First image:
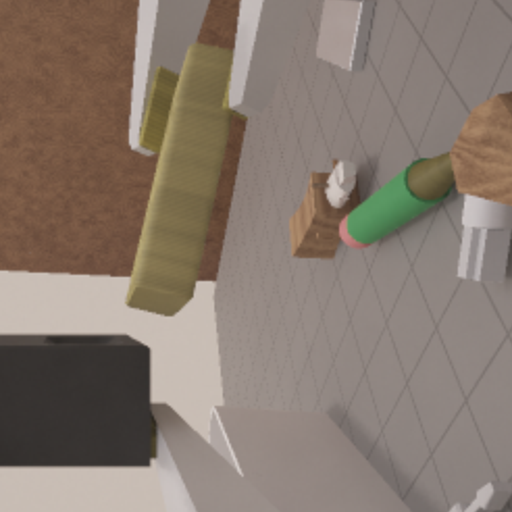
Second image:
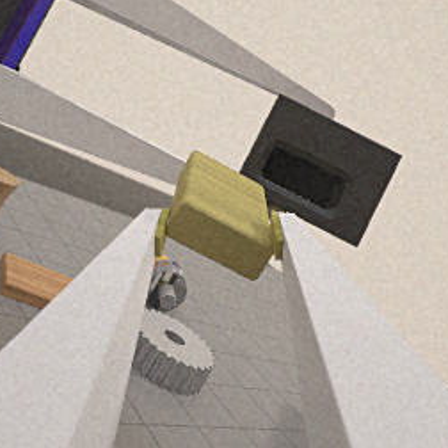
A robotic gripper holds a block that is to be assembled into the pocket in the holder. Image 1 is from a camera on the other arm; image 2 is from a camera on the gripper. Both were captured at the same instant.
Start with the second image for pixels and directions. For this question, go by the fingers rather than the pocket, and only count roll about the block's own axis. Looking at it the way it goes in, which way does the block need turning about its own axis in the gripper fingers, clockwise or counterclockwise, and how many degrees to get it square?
28° counterclockwise
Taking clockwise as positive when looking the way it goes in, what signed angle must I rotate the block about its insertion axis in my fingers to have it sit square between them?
-28°
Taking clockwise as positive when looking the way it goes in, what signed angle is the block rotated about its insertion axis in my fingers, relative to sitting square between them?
28°
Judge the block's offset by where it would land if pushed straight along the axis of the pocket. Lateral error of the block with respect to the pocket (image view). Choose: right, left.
Left
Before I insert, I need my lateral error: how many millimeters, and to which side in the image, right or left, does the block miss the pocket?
24 mm, left
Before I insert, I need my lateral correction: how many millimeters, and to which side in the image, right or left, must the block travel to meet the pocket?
24 mm, right
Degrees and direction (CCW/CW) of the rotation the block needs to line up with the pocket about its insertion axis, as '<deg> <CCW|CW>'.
3 CCW
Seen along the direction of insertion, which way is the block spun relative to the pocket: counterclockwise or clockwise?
It's spun clockwise.
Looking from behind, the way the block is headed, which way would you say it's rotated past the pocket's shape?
Clockwise.
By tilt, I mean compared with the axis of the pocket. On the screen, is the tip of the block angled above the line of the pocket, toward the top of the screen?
Yes
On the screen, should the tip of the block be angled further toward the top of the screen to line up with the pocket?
No
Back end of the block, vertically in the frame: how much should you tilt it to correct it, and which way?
16°, up
